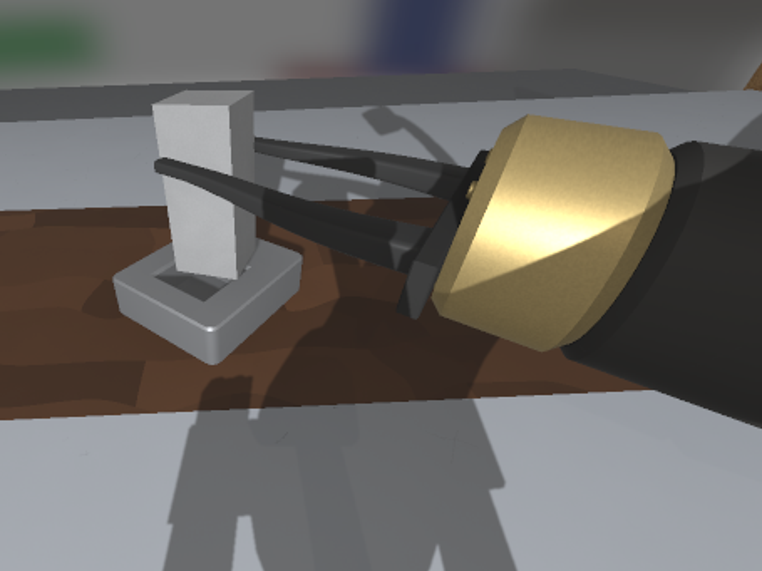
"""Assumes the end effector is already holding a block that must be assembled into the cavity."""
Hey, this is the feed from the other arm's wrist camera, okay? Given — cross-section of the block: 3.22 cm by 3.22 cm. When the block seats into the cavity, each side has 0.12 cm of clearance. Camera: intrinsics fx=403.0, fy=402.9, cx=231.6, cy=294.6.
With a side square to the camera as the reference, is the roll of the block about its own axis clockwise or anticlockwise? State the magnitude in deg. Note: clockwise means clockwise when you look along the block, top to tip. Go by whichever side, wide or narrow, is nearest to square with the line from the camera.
clockwise, 23°
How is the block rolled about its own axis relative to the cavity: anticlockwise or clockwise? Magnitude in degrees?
anticlockwise, 19°
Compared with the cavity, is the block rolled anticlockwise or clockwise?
anticlockwise
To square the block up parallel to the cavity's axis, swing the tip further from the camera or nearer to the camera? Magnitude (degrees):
further, 1°
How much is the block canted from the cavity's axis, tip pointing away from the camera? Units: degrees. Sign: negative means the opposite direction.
-1
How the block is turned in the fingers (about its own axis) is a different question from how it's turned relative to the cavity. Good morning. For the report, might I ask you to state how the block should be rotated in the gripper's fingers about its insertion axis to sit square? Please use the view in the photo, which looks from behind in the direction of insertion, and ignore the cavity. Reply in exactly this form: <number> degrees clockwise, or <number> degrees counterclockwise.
16 degrees clockwise
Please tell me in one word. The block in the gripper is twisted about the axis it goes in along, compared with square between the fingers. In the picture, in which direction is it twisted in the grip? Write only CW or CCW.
CCW
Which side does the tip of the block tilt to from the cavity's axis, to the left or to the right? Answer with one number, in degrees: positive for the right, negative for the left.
2
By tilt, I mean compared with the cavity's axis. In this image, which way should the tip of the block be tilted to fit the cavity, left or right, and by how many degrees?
Left, 2 degrees
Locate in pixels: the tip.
(217, 259)
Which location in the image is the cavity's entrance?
(200, 270)
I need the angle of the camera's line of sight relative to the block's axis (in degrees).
60°
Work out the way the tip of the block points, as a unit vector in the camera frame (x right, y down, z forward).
[0.05, 0.81, 0.58]
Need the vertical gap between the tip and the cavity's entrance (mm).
4.6 mm
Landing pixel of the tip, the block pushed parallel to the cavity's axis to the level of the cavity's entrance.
(217, 266)
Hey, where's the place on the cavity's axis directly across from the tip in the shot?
(200, 263)
